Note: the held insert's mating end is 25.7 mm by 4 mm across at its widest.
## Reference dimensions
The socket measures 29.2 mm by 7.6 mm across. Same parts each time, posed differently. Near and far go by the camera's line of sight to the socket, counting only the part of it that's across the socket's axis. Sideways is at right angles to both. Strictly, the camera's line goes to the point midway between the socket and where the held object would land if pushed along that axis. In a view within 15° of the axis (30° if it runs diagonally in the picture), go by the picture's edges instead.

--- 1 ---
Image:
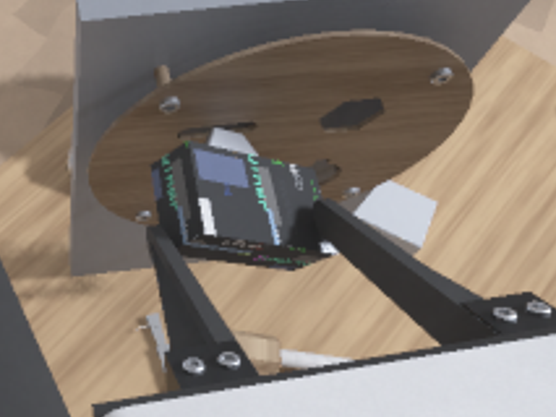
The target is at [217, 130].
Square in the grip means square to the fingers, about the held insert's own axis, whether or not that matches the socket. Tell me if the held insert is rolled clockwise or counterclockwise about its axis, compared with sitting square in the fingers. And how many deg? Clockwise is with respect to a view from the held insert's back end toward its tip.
clockwise, 30 degrees

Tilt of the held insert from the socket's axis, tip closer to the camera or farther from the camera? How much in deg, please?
closer, 2 degrees

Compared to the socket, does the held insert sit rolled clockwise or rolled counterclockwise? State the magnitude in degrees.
clockwise, 31 degrees

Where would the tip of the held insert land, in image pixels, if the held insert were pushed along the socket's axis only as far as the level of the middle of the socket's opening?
[225, 128]

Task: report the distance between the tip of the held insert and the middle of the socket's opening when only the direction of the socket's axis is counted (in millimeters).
2 mm

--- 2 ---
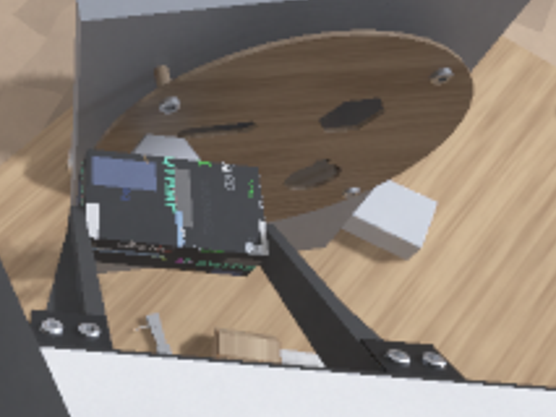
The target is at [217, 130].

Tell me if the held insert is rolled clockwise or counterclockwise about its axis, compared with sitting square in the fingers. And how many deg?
clockwise, 1 degree

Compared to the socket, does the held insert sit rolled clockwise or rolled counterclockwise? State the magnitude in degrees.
clockwise, 8 degrees

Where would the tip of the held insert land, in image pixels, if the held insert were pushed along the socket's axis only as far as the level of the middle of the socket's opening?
[163, 134]

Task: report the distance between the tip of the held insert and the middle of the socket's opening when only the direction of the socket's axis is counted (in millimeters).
1 mm

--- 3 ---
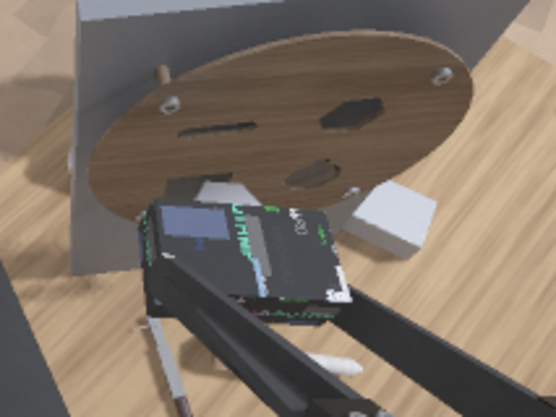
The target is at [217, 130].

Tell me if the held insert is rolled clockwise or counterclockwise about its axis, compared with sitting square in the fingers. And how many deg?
counterclockwise, 19 degrees

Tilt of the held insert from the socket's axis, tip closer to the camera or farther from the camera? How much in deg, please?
farther, 7 degrees

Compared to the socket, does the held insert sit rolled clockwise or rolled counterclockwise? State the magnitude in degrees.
clockwise, 11 degrees

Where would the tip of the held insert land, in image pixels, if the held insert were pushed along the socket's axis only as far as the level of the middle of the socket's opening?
[208, 133]

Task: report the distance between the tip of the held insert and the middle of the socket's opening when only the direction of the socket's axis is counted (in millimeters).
21 mm

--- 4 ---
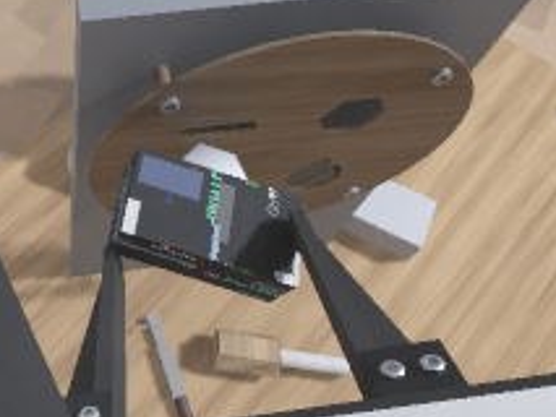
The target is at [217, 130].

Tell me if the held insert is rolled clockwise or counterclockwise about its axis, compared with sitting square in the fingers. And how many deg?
clockwise, 28 degrees

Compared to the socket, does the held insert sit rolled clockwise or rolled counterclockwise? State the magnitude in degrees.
clockwise, 12 degrees

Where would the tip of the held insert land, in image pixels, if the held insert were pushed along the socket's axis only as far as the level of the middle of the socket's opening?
[211, 133]

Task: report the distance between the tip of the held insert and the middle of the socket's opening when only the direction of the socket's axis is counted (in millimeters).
7 mm

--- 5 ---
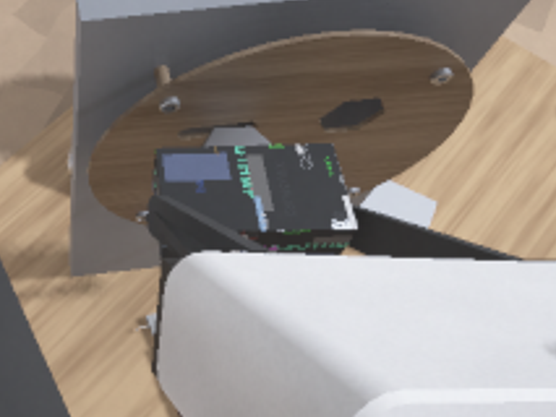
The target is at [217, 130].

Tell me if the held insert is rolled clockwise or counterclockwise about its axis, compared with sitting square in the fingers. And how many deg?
counterclockwise, 14 degrees

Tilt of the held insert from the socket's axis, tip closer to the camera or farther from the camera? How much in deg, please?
farther, 6 degrees

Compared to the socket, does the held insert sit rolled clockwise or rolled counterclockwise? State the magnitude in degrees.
counterclockwise, 2 degrees

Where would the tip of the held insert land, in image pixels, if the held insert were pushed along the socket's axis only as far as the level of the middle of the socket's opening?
[231, 124]

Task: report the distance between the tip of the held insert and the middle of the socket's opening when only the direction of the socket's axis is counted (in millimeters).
2 mm

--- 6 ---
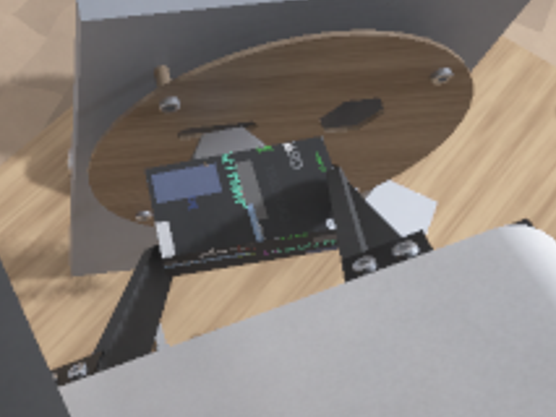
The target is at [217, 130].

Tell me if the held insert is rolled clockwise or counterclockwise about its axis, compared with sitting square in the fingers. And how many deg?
clockwise, 23 degrees

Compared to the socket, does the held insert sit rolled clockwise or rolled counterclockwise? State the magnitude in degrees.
counterclockwise, 11 degrees

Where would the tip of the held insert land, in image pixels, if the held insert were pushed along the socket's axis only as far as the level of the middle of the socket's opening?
[219, 123]

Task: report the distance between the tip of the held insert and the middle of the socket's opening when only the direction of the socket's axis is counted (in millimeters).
4 mm

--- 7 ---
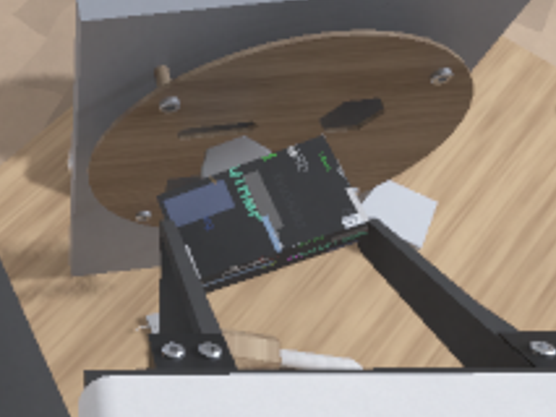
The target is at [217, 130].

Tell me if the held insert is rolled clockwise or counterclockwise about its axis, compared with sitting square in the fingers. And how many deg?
counterclockwise, 17 degrees

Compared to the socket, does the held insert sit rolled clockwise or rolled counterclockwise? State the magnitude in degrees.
counterclockwise, 17 degrees

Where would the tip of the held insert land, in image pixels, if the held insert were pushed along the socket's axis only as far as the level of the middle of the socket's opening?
[221, 130]

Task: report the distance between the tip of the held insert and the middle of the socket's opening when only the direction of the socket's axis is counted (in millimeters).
6 mm

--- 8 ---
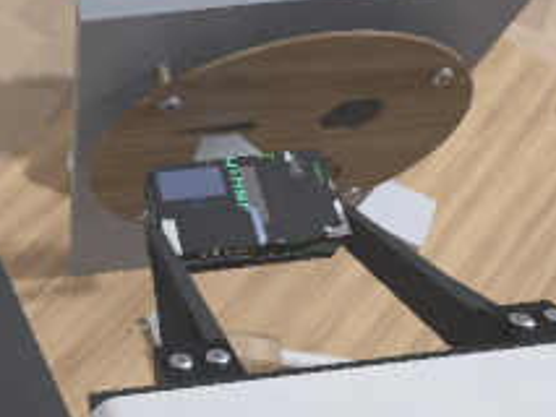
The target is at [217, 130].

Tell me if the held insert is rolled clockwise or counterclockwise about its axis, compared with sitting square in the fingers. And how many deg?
0 degrees

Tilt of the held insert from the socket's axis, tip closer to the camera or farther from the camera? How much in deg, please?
0 degrees

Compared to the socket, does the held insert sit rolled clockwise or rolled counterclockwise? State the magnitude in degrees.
0 degrees

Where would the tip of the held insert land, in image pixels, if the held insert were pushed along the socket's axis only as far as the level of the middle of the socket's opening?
[217, 130]

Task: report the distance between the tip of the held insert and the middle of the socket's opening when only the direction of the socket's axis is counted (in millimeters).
3 mm
